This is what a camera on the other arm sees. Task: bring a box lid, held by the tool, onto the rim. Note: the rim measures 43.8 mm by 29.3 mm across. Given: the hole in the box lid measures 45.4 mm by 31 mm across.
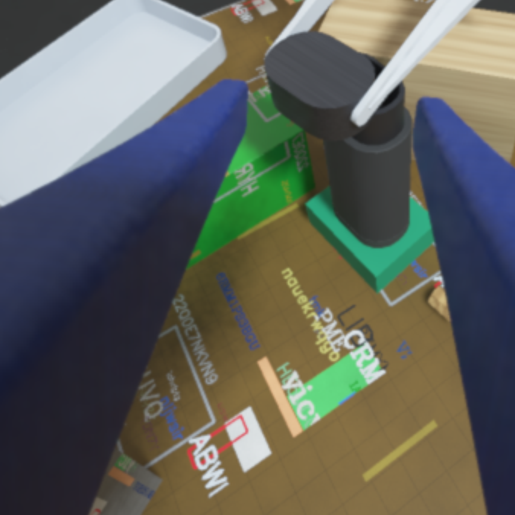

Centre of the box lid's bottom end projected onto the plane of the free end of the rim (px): (324, 106)
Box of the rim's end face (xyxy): [320, 51, 404, 114]
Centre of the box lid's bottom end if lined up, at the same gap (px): (362, 75)

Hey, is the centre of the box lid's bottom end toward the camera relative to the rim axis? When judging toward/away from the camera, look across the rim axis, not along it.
Yes

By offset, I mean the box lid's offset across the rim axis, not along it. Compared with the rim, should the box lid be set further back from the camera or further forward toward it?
Further back
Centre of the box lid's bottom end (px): (323, 100)

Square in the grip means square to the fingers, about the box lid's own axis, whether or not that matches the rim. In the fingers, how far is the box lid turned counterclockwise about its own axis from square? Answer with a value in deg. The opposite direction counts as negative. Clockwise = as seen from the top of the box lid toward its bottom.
0

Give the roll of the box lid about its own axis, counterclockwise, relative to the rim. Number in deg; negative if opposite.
7
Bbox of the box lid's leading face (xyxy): [272, 64, 375, 140]
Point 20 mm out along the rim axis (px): (360, 51)
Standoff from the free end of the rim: 4.1 mm

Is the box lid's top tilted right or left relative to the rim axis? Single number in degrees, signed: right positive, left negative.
0
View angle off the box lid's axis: 41°
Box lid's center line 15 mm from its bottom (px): (320, 77)
